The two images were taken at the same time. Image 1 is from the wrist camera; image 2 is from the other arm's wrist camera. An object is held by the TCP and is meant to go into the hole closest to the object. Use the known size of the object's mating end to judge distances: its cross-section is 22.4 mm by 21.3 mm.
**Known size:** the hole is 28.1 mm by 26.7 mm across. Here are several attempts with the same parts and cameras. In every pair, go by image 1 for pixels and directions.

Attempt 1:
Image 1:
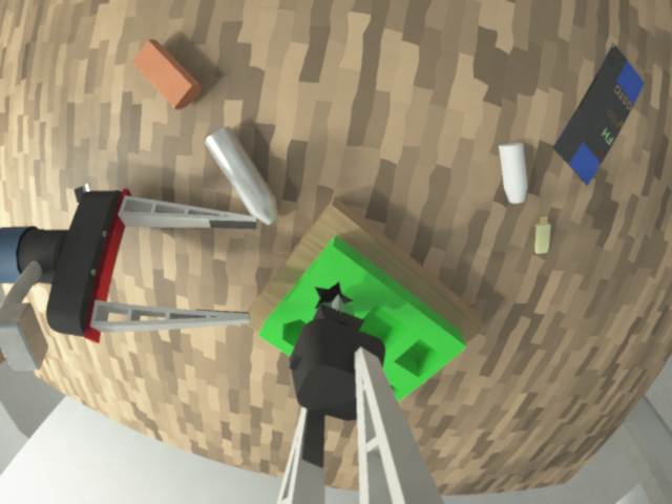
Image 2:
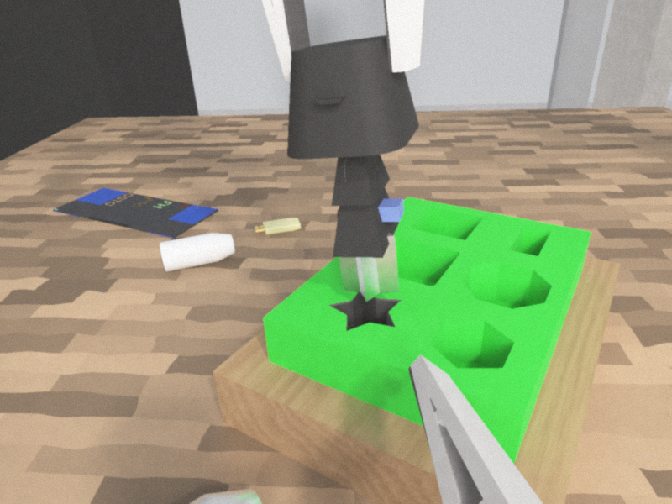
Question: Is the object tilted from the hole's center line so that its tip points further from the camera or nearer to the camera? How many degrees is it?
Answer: 5.7 deg further
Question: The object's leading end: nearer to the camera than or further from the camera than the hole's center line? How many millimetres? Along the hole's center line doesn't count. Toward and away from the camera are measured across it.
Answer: 2.7 mm further
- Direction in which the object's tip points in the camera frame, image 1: [0.00, -0.28, 0.96]

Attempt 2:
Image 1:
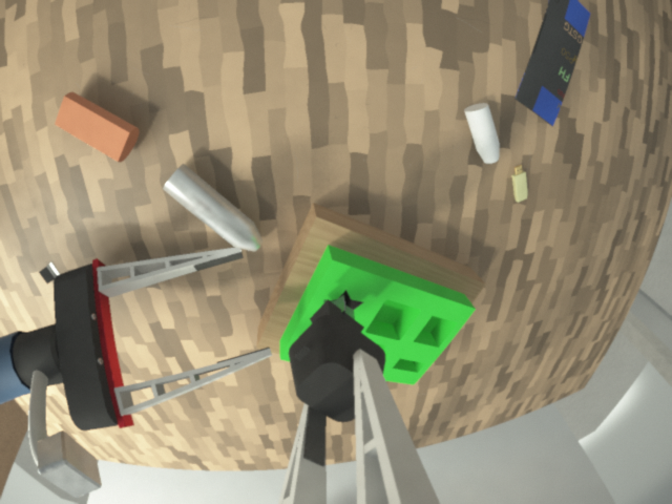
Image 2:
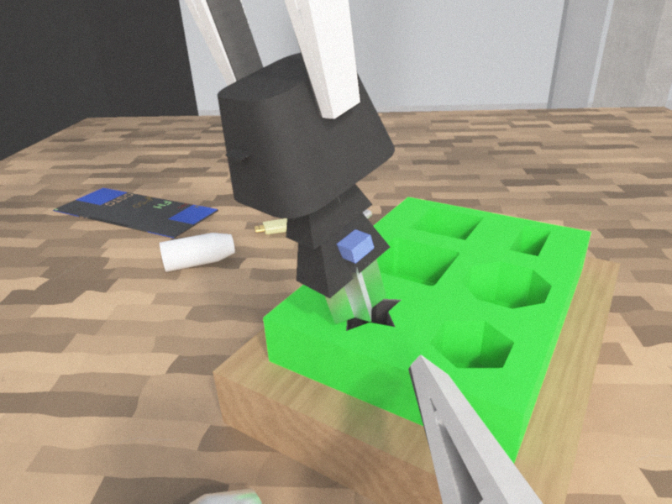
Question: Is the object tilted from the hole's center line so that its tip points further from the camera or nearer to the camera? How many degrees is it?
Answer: 13.4 deg further
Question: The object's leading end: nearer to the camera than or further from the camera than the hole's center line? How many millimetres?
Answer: 4.3 mm nearer
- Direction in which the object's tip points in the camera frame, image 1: [0.00, -0.28, 0.96]
